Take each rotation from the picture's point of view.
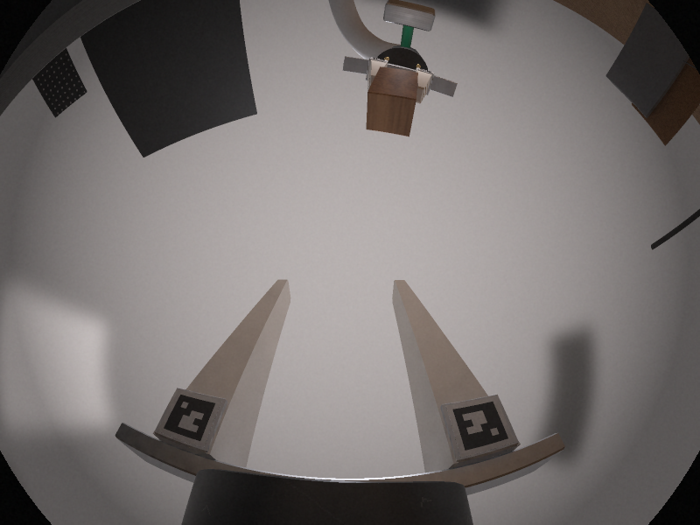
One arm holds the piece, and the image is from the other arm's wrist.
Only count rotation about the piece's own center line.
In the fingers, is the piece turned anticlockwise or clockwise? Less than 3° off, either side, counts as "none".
Anticlockwise
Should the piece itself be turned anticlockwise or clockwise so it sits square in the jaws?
Clockwise
